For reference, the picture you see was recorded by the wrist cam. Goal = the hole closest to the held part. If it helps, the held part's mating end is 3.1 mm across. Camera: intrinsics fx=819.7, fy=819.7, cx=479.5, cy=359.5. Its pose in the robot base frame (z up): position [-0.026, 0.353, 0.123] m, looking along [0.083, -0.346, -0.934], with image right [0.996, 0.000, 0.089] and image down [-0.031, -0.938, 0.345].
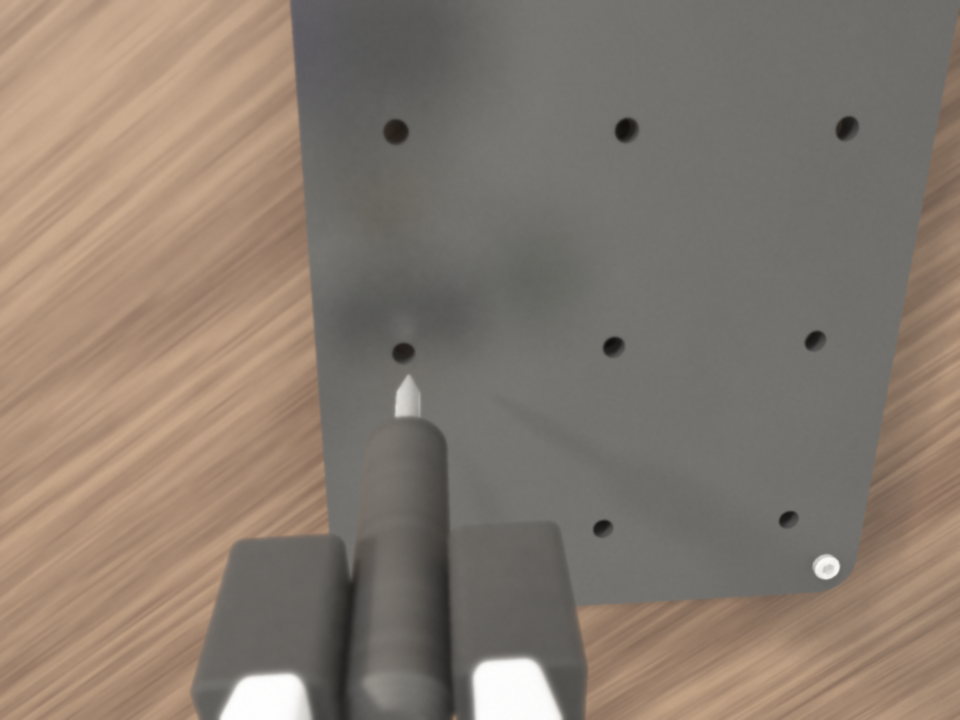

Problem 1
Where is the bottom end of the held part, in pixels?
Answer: [409, 376]

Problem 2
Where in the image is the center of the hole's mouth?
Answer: [403, 353]

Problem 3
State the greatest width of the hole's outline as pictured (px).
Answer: 23

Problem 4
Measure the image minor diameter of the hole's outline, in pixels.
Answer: 22

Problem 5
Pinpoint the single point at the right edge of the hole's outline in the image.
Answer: [415, 353]

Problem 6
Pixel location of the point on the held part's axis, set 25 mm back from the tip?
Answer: [404, 497]

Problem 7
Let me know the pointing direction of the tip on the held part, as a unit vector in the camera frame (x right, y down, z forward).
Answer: [-0.05, -0.52, 0.85]

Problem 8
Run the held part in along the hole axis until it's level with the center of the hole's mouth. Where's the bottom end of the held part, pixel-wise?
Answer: [408, 356]

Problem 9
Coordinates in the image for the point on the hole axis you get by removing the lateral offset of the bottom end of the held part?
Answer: [403, 373]

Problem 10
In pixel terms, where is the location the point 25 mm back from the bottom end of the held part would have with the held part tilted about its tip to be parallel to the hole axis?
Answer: [410, 460]

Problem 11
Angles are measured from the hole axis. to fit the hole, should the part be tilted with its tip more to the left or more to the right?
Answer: left

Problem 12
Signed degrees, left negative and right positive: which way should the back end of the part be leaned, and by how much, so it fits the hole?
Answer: +2°

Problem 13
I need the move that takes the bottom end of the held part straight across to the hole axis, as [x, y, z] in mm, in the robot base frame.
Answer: [-0.7, 0.5, 0.0]

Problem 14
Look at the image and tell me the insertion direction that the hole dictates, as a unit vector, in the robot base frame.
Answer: [0.00, 0.00, -1.00]

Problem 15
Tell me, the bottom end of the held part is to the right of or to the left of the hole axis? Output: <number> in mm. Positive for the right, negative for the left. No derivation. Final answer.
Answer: +0.7

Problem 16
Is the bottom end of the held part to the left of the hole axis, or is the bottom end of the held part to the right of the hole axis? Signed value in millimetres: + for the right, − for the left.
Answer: +0.7

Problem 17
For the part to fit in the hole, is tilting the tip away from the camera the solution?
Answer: Yes

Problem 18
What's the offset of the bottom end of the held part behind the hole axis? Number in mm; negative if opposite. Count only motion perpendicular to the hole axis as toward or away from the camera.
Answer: +0.4

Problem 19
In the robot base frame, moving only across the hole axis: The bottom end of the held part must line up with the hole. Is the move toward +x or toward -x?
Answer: -x
